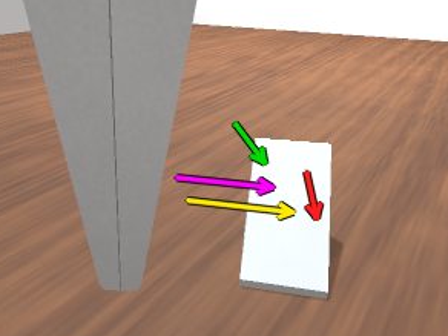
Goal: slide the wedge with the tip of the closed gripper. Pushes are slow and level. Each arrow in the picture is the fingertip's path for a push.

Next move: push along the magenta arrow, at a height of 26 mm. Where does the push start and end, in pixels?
From [177, 177] to [272, 187]

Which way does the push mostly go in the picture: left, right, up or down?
right

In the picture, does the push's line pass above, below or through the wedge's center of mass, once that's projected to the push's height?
Through it

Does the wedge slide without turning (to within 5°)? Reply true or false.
true
